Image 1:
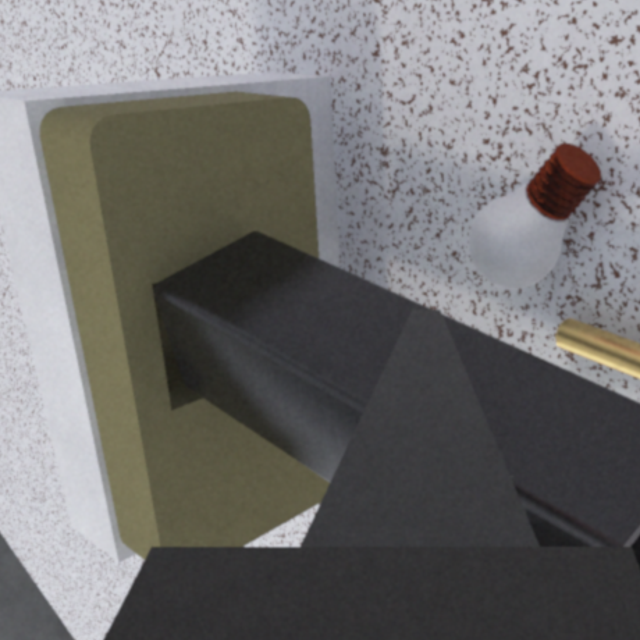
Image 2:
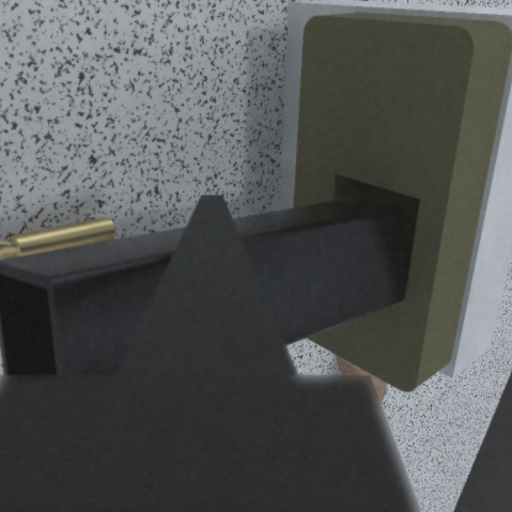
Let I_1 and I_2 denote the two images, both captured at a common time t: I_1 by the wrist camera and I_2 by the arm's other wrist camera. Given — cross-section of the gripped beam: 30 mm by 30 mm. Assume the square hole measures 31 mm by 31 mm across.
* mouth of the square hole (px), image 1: (219, 330)
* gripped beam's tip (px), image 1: (223, 310)
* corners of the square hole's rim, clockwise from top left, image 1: (151, 283), (265, 253), (276, 369), (171, 410)
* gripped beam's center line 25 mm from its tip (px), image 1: (294, 349)
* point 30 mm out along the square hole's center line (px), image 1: (302, 364)
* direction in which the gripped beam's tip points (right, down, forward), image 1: [-0.75, -0.38, 0.53]
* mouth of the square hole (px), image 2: (369, 232)
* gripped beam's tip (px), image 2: (362, 249)
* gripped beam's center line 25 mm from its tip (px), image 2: (311, 263)
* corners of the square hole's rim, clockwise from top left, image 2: (335, 173), (420, 199), (405, 293), (327, 259)
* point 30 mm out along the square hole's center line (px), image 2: (306, 259)
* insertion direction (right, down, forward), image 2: [0.75, -0.28, 0.60]
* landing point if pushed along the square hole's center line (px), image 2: (367, 247)
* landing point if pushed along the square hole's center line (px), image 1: (217, 308)
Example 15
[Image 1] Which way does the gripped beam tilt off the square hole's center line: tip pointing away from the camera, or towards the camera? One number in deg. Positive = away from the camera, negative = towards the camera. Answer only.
-4
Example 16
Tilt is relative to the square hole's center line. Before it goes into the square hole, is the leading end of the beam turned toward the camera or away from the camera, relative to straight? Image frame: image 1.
toward
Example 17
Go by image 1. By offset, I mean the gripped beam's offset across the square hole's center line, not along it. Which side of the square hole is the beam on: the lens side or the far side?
the lens side
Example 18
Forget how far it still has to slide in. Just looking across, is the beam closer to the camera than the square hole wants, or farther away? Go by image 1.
closer
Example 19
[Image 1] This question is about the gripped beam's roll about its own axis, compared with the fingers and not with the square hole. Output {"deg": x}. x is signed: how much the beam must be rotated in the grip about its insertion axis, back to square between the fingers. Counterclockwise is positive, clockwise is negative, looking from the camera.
{"deg": -14}
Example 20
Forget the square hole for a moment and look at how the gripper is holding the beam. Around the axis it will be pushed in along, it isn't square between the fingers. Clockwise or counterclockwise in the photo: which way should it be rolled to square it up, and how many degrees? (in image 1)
clockwise, 14 degrees
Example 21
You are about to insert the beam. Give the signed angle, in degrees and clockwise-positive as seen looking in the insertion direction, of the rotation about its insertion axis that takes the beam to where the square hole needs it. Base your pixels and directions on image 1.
+14°
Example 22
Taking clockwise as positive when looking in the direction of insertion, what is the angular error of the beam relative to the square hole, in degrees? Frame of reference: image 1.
-14°
